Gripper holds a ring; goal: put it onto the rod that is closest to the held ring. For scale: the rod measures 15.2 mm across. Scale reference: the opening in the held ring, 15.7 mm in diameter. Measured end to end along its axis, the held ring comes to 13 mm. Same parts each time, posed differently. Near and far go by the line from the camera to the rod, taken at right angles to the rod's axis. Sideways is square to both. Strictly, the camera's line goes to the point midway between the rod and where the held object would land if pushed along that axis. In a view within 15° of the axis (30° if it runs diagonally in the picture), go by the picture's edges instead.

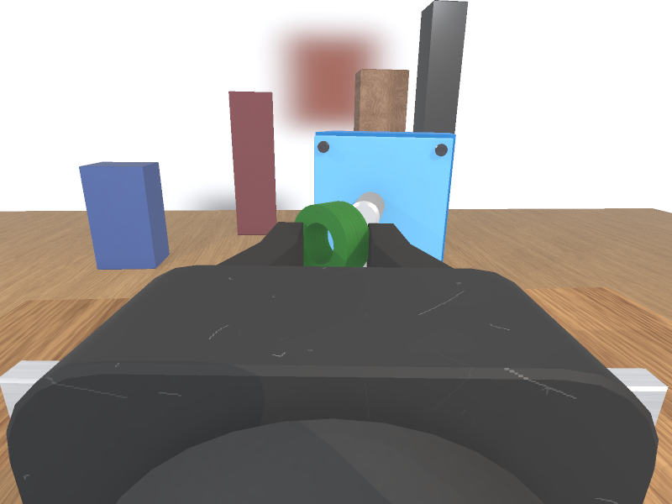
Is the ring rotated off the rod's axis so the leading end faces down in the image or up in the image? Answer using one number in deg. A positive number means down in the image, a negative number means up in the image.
2

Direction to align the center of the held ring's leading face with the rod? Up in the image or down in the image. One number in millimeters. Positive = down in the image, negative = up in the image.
0

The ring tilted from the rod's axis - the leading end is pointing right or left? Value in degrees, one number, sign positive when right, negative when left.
31
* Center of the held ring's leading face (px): x=342, y=237

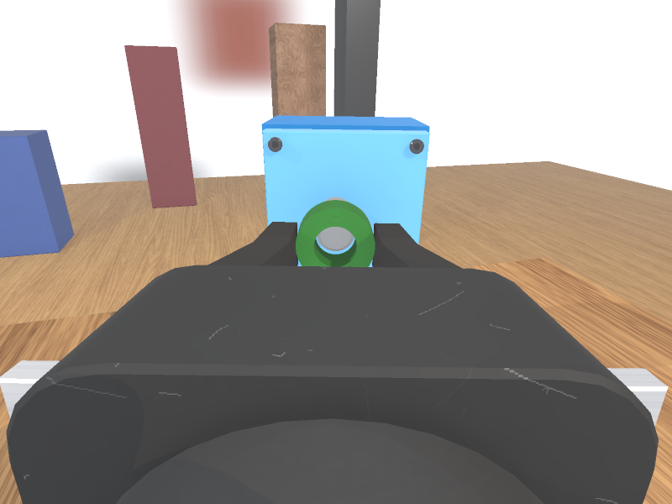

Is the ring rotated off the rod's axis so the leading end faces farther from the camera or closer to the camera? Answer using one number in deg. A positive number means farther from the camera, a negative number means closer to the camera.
2

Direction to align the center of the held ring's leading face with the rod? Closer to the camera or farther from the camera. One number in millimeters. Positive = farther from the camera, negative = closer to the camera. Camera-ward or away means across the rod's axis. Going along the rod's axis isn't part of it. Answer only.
0

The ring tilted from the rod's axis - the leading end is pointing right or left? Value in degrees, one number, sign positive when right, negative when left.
0
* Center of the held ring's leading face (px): x=335, y=235

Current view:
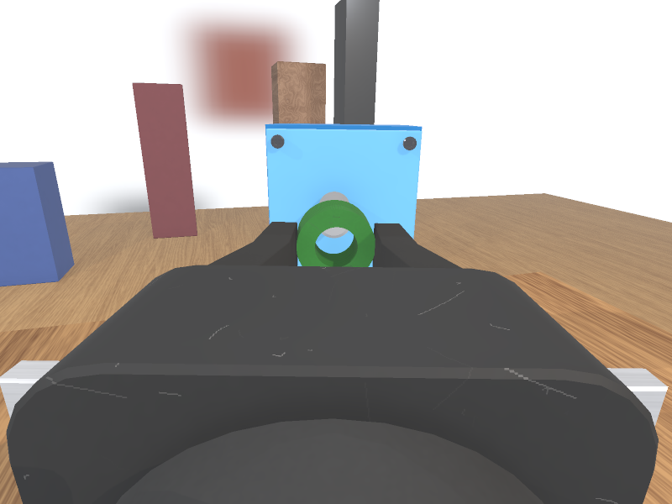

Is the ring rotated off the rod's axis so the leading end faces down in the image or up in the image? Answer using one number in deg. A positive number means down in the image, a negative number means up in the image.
-4

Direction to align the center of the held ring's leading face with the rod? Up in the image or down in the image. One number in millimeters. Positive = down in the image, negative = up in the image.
-3

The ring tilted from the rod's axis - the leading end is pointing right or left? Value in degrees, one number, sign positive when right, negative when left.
-4
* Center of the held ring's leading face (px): x=333, y=235

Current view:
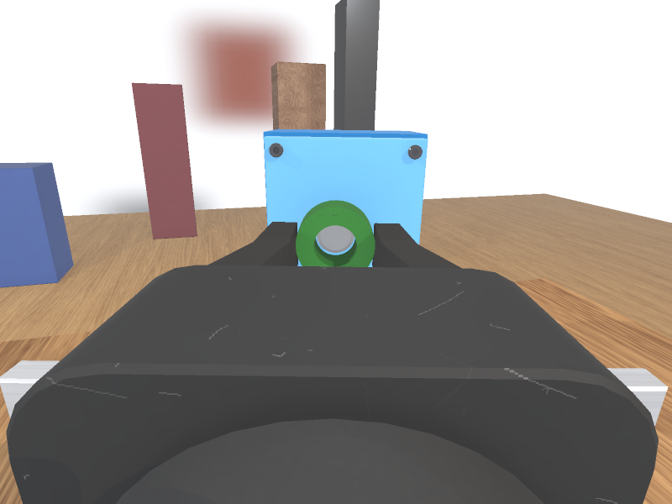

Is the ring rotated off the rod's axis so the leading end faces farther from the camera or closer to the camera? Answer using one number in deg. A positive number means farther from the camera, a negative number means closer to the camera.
0

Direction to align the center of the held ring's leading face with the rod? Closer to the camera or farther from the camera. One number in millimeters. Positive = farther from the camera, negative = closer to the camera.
0

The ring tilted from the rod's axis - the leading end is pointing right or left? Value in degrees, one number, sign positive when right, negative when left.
0
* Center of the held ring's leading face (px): x=335, y=236

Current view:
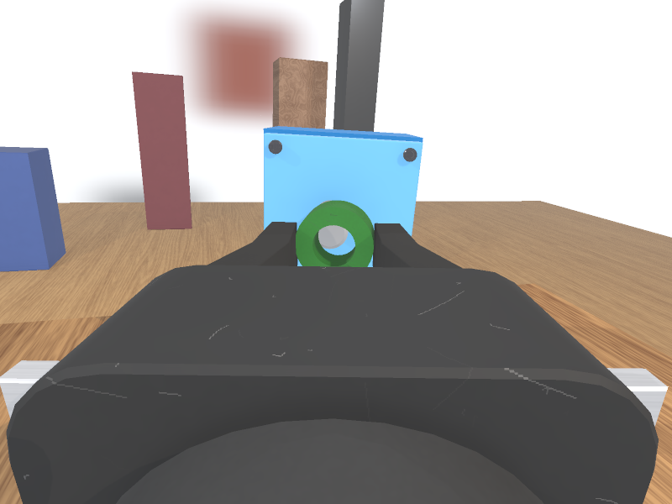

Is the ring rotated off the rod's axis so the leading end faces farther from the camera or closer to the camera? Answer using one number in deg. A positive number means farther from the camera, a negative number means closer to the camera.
0

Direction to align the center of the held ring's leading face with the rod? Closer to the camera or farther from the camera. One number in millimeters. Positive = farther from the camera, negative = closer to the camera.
0

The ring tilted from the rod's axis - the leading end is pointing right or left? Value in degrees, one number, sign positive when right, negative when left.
7
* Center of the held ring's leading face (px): x=337, y=236

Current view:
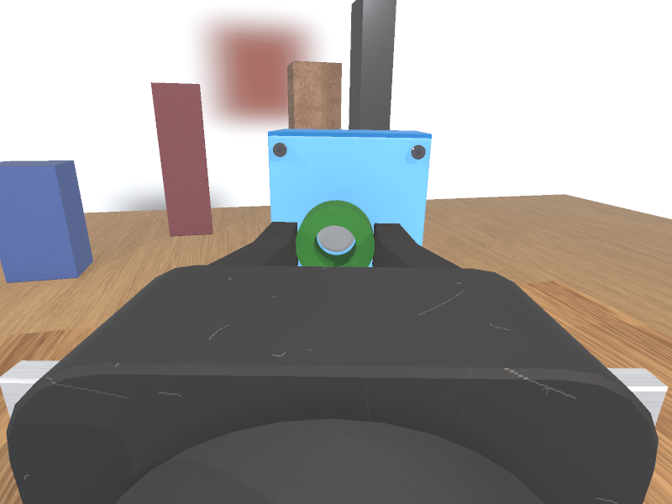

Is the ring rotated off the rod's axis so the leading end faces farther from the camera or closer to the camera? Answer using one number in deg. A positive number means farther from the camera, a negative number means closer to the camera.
0

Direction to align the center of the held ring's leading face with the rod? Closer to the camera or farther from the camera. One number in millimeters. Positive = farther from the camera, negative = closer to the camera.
0

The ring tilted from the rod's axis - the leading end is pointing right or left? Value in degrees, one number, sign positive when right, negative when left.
0
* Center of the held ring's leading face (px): x=336, y=236

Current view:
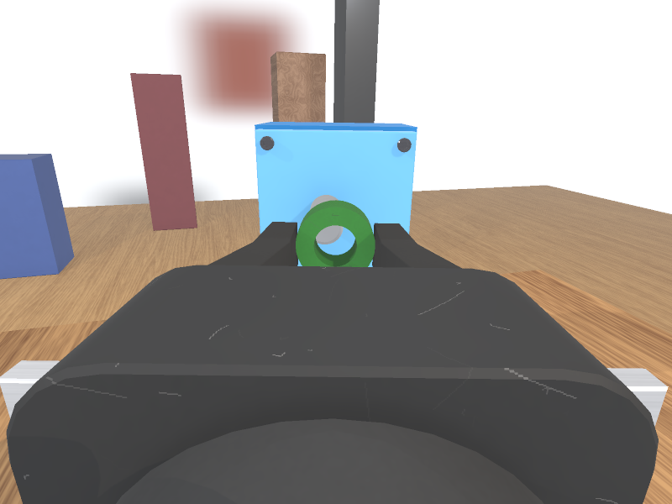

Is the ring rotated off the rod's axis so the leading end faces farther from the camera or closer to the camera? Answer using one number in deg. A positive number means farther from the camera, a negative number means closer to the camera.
1

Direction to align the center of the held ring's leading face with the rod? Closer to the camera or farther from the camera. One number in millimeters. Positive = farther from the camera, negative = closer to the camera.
-2

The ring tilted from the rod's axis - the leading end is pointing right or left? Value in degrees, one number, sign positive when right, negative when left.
0
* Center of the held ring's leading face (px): x=335, y=236

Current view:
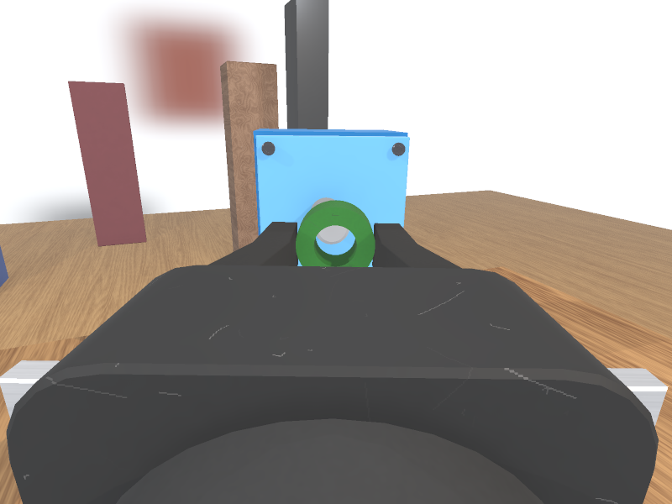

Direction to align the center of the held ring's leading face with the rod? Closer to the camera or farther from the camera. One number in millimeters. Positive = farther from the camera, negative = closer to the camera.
0

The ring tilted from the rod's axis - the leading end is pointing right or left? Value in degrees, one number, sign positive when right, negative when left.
6
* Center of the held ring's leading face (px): x=335, y=236
